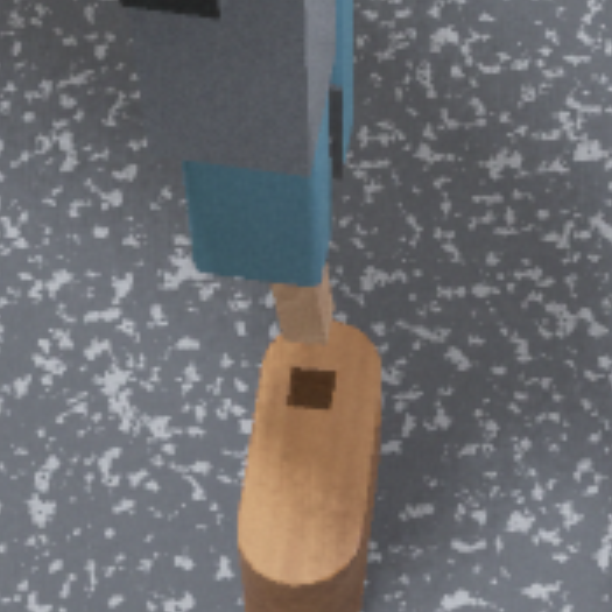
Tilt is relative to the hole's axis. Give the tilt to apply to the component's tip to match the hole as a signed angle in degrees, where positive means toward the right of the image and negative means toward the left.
-4°
